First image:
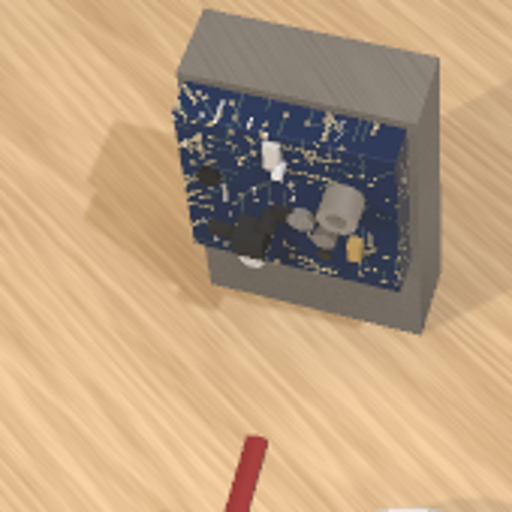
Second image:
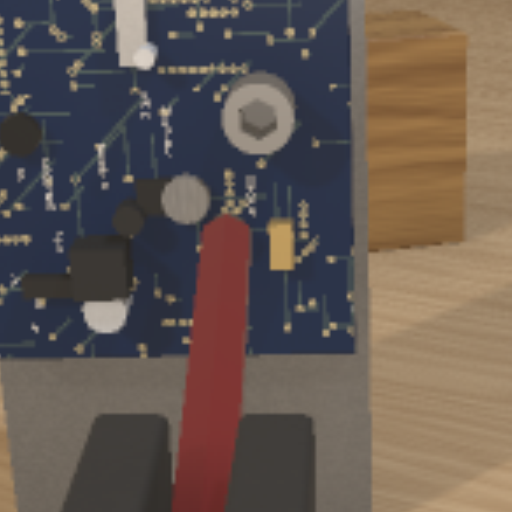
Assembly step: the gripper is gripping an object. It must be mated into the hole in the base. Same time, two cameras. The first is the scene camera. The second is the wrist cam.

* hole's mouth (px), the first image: (336, 222)
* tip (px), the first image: (257, 438)
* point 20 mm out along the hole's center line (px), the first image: (314, 284)
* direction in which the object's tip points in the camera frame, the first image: [0.28, -0.81, 0.51]
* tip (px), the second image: (227, 237)
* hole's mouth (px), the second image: (258, 119)
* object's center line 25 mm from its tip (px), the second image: (219, 338)
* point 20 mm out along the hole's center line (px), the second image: (250, 151)
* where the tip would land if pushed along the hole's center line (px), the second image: (257, 107)
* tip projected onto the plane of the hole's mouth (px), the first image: (336, 218)

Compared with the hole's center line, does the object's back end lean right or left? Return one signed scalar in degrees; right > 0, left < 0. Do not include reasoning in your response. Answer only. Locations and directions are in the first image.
3

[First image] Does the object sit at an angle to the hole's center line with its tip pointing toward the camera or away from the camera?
toward

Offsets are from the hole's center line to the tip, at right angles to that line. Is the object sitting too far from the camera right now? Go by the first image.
No

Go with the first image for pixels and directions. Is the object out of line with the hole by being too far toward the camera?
Yes
